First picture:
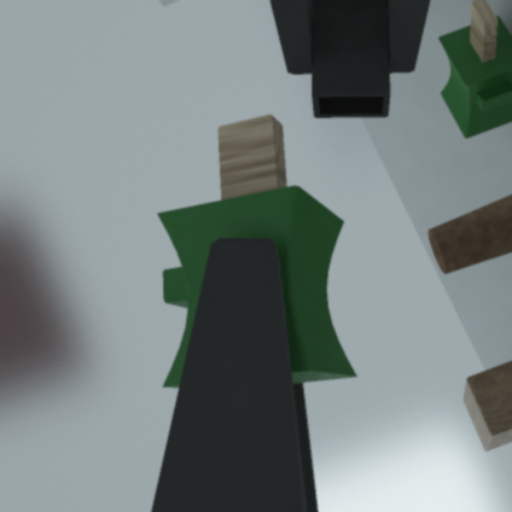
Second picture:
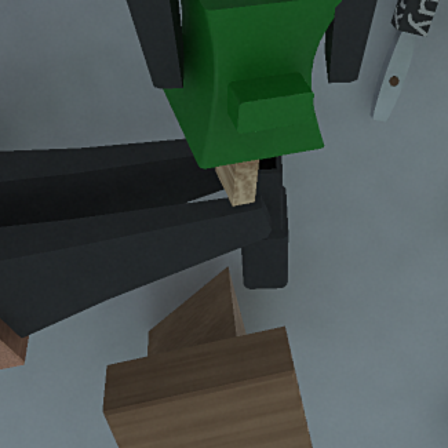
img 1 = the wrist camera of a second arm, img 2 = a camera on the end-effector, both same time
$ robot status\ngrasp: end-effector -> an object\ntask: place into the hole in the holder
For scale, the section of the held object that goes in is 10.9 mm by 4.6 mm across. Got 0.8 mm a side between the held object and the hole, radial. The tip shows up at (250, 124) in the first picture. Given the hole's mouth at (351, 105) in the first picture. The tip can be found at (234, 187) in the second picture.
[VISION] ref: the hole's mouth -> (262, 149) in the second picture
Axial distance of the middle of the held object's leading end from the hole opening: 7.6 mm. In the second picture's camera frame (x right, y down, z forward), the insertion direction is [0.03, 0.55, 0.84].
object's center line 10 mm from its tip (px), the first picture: (253, 176)
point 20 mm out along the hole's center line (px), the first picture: (351, 199)
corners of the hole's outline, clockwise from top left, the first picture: (318, 97), (383, 96), (382, 114), (319, 114)
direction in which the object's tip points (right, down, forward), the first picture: [-0.08, -0.98, 0.19]
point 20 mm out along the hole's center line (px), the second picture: (260, 75)
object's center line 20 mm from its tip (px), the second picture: (241, 104)
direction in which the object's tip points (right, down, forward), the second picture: [-0.08, 0.61, 0.79]
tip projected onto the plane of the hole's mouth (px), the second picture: (236, 212)
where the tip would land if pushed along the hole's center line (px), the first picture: (251, 89)
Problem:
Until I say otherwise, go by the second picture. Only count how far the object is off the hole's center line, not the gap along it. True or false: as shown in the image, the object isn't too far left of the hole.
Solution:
False
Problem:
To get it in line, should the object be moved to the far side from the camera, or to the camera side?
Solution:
To the far side from the camera, 18.4 mm.
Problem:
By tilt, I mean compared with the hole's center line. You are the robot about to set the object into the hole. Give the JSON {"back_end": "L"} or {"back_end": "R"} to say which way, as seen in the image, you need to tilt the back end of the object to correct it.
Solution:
{"back_end": "L"}
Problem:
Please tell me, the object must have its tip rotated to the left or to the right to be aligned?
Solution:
To the right.
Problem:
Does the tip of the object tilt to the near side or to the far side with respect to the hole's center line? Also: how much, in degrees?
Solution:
4 degrees to the near side
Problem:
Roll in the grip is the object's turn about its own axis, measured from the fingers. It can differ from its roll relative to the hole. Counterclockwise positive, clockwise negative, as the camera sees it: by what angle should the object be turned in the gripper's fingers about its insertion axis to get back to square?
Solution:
-19°
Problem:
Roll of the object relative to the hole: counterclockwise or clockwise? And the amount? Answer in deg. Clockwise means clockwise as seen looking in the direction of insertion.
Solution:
19 degrees counterclockwise
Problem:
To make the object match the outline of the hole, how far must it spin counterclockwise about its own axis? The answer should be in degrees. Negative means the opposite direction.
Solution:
-19
